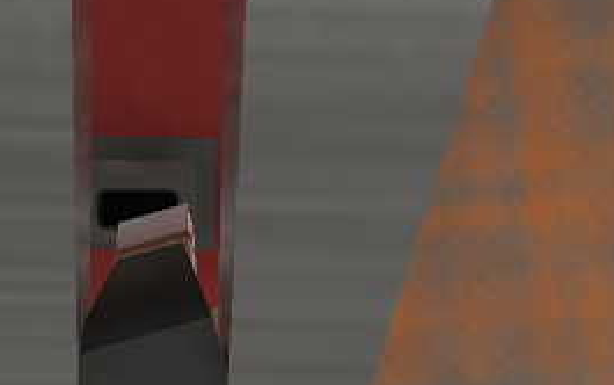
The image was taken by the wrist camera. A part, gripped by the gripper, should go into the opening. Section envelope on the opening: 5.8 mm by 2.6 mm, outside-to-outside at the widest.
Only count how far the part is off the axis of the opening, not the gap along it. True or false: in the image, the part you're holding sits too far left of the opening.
False
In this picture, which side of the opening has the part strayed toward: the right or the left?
It has strayed toward the right.
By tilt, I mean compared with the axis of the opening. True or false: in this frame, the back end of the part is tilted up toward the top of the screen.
False
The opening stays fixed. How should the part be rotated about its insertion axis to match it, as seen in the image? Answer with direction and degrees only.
clockwise 17 degrees
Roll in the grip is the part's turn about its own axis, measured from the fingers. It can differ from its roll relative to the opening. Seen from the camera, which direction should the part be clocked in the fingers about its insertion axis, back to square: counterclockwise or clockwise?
clockwise
